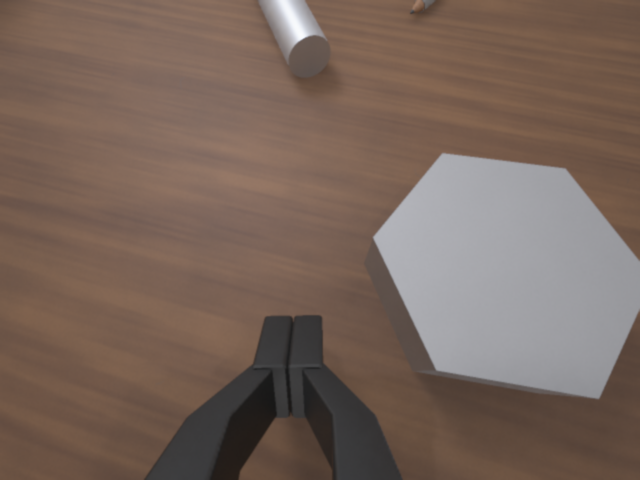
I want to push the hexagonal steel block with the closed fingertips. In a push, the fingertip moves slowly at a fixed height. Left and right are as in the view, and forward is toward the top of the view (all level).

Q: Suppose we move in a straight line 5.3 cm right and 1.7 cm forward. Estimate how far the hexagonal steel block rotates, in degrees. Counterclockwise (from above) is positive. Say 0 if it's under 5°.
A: 0

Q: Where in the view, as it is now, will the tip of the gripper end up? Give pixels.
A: [443, 288]

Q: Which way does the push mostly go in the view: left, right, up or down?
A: right

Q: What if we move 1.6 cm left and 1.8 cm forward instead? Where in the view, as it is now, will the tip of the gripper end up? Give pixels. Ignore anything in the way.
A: [252, 287]

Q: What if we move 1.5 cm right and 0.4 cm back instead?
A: [338, 350]
